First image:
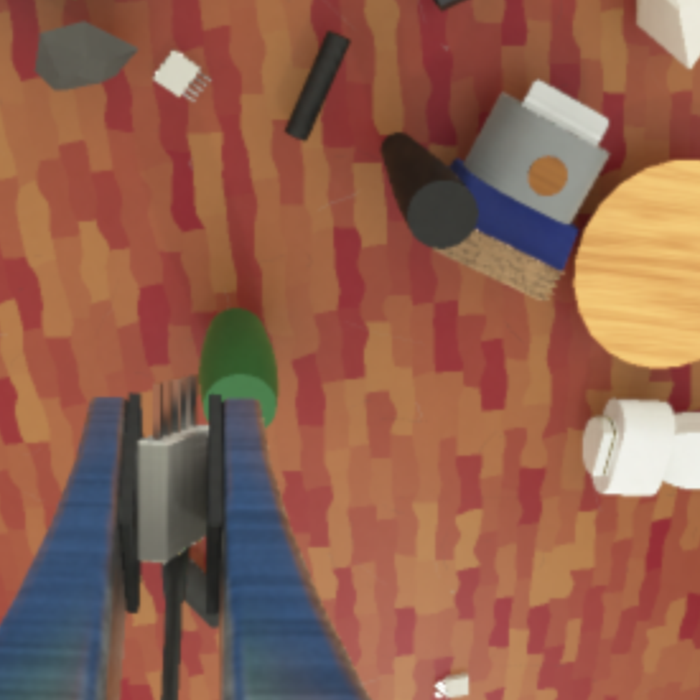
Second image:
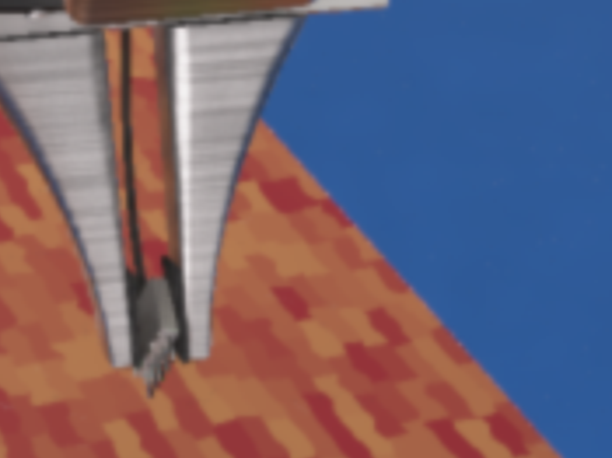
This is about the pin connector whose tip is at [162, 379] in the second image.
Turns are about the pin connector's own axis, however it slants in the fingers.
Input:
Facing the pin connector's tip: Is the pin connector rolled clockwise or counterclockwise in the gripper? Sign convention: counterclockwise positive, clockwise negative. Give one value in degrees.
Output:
-20
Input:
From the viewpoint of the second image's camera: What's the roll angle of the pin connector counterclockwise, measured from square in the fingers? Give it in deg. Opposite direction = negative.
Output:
-20
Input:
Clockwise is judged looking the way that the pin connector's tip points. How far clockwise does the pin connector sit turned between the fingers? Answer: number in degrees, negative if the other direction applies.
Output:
-20
